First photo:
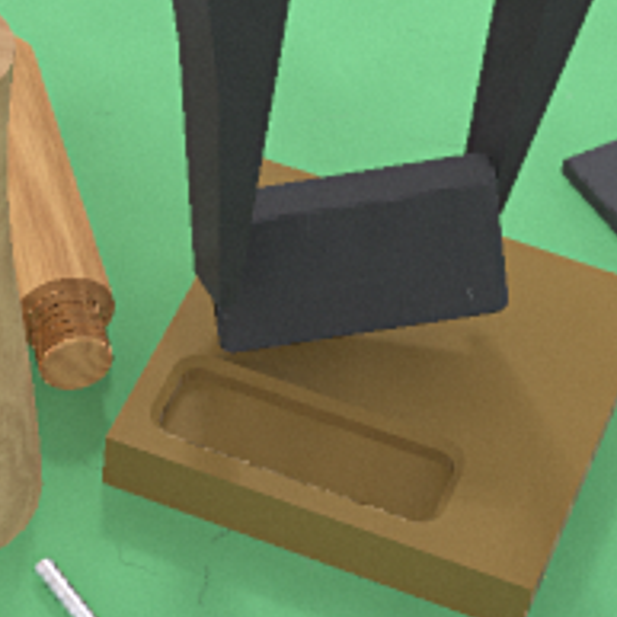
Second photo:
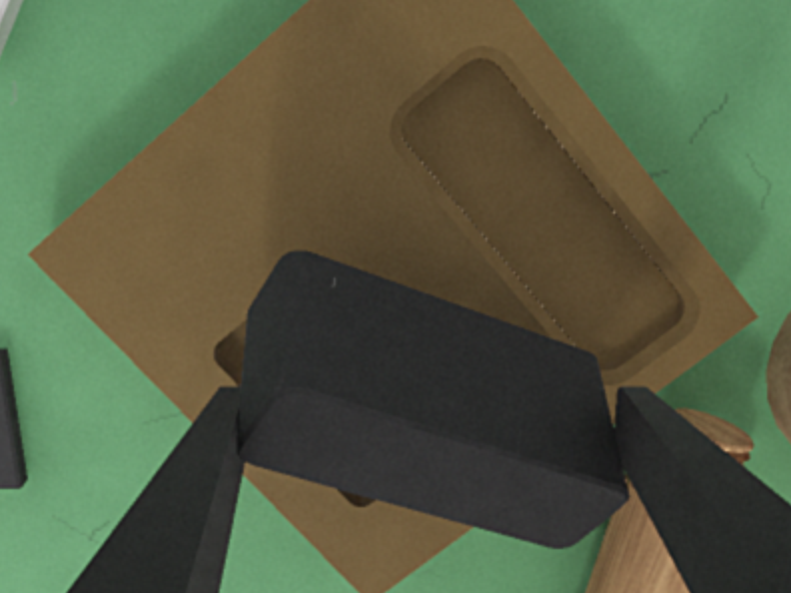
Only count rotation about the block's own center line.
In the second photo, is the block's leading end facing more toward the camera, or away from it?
away

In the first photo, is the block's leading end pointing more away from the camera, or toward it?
away

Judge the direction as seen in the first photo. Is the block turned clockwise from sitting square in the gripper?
yes

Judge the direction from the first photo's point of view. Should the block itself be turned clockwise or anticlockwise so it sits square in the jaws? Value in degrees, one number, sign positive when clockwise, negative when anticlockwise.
-26.6
